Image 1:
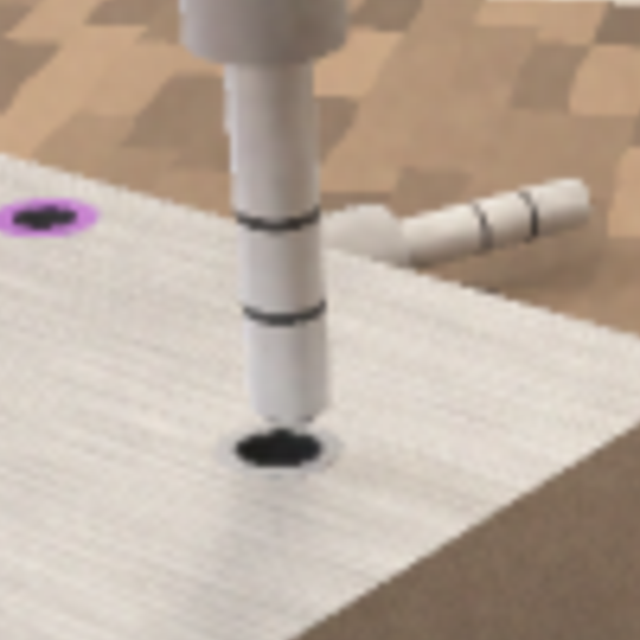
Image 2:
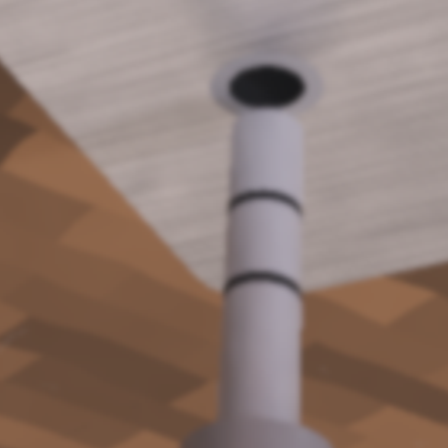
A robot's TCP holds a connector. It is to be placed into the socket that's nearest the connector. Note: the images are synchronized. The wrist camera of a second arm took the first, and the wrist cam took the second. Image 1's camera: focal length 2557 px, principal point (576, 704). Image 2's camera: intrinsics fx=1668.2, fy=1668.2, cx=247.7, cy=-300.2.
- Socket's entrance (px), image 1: (279, 449)
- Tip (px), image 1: (291, 412)
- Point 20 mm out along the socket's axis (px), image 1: (267, 204)
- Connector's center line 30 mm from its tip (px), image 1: (266, 37)
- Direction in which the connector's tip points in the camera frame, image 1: [0.00, 0.83, 0.56]
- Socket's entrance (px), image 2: (266, 87)
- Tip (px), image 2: (267, 122)
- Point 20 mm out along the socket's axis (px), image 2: (269, 296)
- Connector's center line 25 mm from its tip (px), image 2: (258, 392)
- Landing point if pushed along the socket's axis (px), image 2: (267, 95)
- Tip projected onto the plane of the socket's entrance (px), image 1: (292, 445)
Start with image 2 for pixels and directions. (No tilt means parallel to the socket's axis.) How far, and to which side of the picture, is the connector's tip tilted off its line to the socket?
2.1° to the right
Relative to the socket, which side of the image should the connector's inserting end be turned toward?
Left
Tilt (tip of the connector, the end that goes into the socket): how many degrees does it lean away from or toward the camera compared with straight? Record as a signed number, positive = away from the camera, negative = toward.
2.1°
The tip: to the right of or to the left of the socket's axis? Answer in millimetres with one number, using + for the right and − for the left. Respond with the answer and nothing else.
0.0
